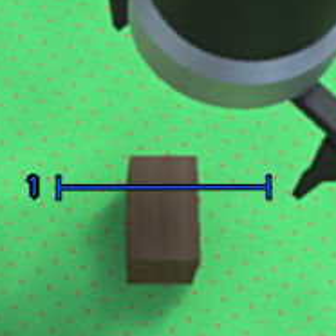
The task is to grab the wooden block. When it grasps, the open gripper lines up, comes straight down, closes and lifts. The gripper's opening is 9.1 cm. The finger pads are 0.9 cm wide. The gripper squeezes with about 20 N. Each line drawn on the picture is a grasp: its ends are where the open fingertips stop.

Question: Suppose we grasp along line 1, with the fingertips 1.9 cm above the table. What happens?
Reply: It's held firmly, and lifts cleanly.
